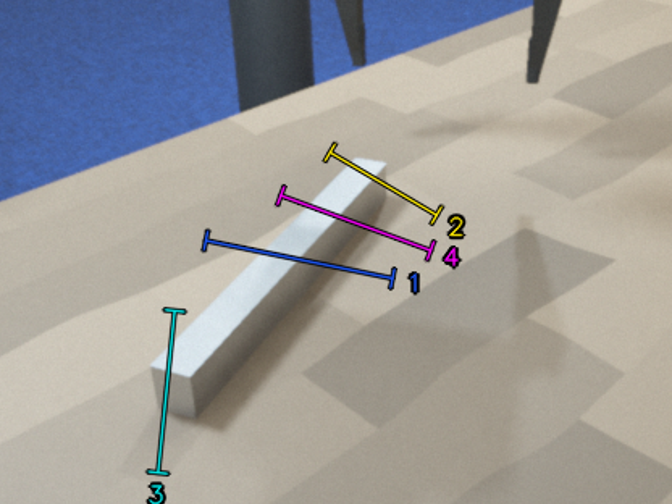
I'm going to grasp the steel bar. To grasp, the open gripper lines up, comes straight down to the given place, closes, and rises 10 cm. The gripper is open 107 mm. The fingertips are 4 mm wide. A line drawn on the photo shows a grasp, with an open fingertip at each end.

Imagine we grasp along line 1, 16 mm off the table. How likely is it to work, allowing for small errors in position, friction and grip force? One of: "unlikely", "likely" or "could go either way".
likely
